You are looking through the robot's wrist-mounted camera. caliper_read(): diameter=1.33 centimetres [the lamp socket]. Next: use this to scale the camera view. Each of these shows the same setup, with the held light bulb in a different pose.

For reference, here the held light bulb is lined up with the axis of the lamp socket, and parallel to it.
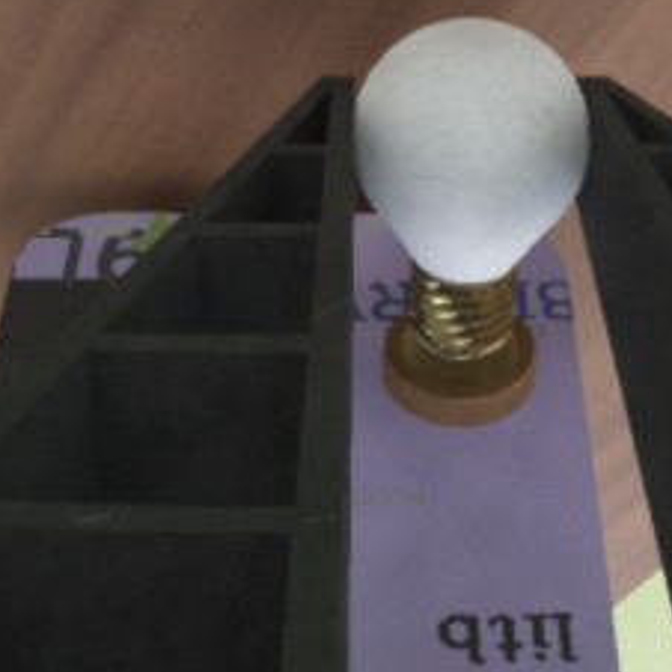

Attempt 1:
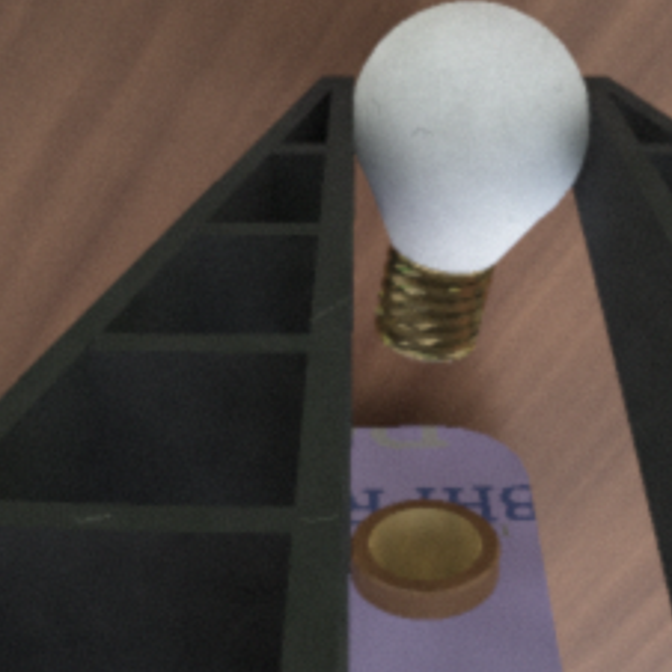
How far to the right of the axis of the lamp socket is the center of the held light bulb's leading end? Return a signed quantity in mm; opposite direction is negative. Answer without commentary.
-0.5

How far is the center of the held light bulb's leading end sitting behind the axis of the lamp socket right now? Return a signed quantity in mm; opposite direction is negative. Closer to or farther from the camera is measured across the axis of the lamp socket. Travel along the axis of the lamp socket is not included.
4.2

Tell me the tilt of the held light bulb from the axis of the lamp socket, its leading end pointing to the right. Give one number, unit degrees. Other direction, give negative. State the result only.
-9.5
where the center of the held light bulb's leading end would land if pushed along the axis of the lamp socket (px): [421, 520]
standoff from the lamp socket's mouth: 27.0 mm

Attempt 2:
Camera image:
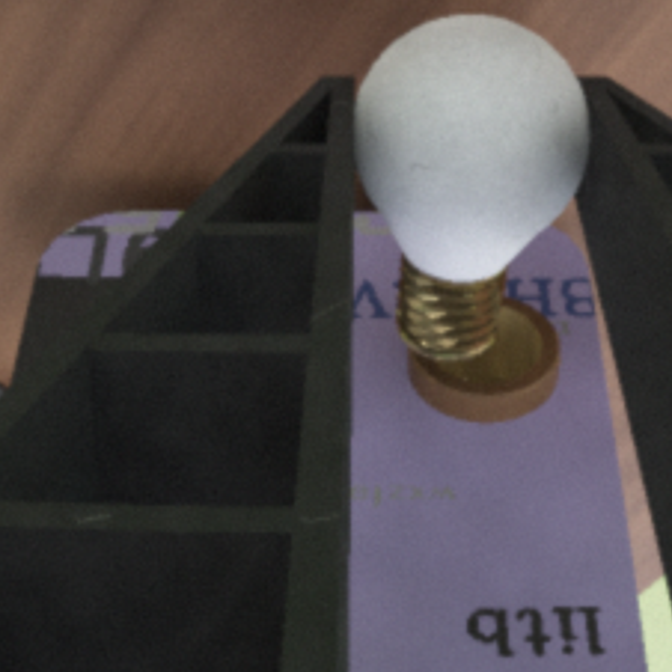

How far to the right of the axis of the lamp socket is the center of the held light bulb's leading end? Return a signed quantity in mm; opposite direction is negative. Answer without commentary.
-4.6

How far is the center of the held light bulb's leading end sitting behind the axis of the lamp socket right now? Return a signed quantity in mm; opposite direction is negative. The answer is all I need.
-2.5

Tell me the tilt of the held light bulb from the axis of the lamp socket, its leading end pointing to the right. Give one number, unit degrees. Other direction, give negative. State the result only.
-3.6
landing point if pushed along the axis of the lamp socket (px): [444, 355]
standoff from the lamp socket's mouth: 4.3 mm

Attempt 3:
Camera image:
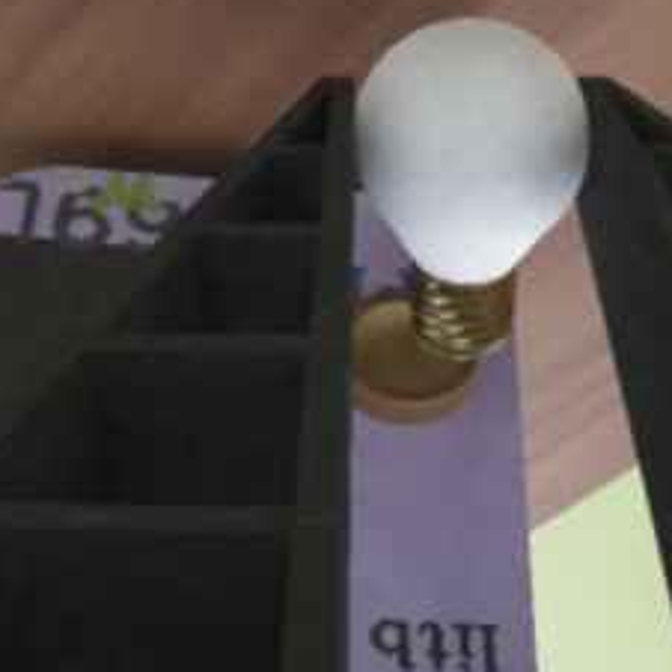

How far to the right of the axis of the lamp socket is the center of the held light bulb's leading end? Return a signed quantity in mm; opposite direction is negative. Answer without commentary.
5.8

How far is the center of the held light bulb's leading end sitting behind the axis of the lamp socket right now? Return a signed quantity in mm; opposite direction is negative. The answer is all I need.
-3.0

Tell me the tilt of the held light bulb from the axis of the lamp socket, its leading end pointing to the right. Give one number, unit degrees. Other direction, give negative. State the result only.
7.6
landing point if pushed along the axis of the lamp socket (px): [449, 374]
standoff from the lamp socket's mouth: 8.9 mm

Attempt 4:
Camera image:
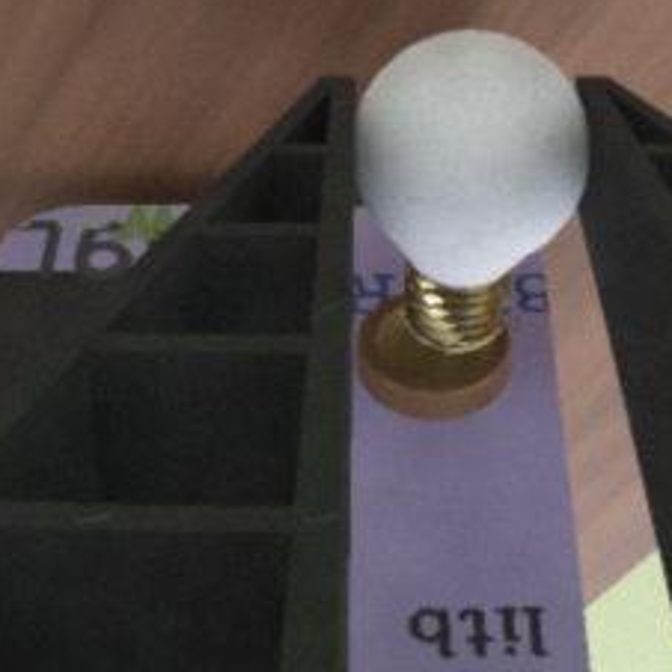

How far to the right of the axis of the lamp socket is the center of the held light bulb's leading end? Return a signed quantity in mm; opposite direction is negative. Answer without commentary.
2.0

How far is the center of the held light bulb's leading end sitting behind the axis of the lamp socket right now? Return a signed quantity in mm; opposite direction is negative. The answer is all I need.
2.1

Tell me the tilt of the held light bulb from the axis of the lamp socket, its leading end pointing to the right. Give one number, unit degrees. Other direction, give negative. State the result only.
-2.1
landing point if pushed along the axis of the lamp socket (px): [452, 327]
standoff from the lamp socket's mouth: 1.7 mm
